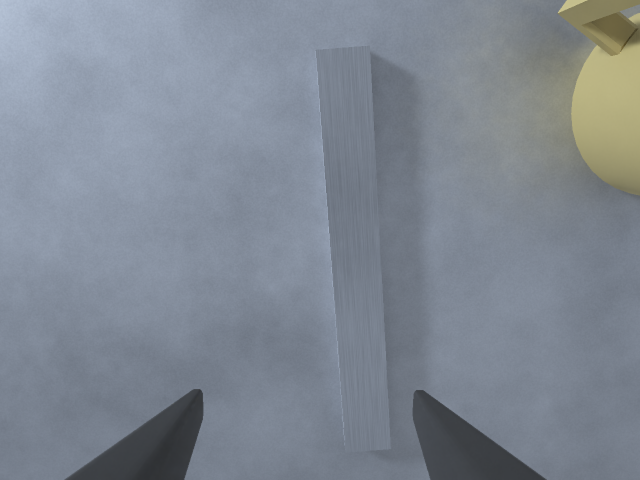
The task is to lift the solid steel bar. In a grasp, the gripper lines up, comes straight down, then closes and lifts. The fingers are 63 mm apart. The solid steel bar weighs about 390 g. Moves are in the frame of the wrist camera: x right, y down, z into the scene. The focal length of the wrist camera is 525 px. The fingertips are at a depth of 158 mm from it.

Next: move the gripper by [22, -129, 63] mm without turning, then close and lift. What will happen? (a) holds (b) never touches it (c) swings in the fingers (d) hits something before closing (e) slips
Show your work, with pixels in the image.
Open fingertips: [289, 48] and [438, 50]
Their height above the table: 5 mm
Way in: clear.
The fingers overlap it by 8 mm from their tips.
Width at the pads: 21 mm
Once gripped, the pads press on it head-on.
Weight: about 390 g
Center of mass: [355, 263], 92 mm horizontally from the middle of where it's gripped
That's more twist than the pads can resist.
Answer: c
